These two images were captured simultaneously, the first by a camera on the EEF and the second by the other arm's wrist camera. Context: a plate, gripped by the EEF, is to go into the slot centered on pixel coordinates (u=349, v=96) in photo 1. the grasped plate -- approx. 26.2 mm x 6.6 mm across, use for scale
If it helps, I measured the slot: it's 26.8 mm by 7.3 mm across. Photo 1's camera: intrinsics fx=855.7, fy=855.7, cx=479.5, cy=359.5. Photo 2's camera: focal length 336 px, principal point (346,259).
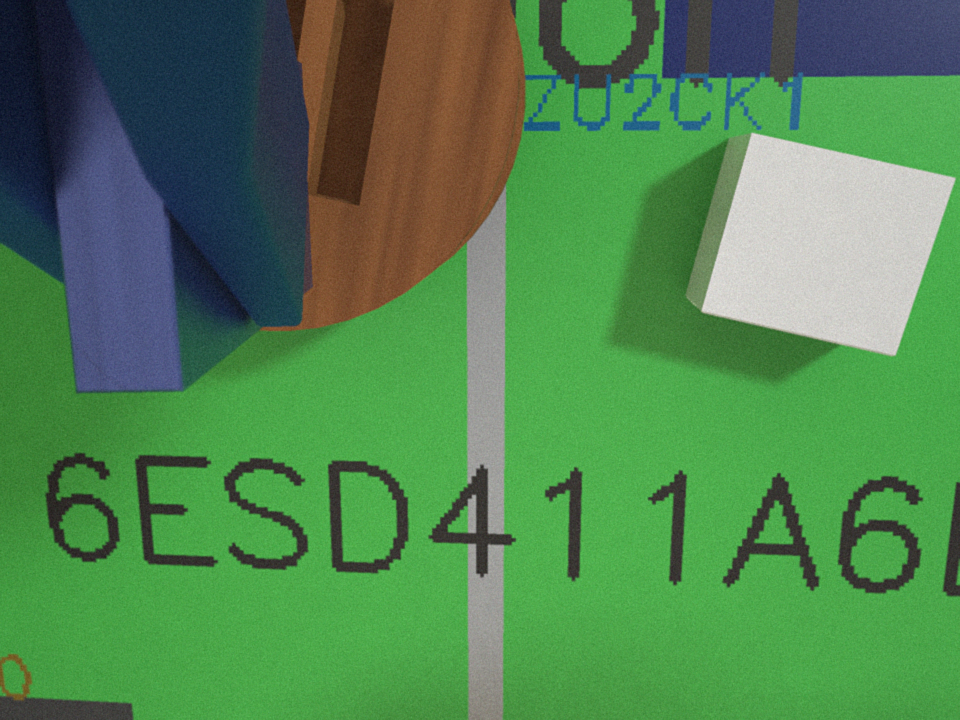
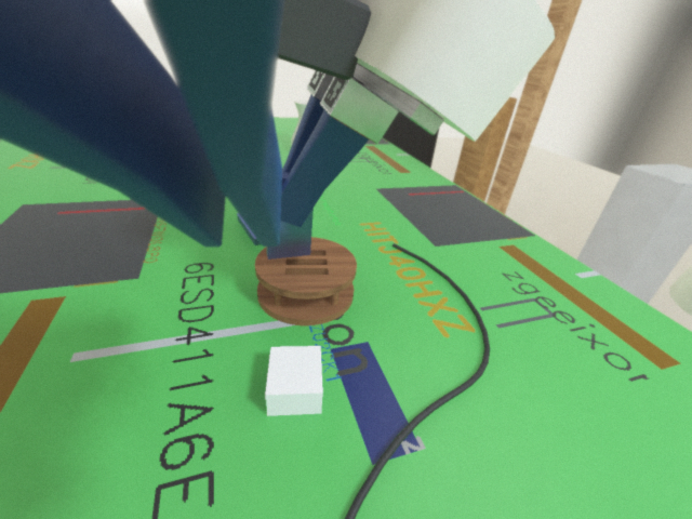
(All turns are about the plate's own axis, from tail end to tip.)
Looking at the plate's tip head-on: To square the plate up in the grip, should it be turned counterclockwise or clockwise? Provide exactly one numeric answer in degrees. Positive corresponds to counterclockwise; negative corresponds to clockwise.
0.0
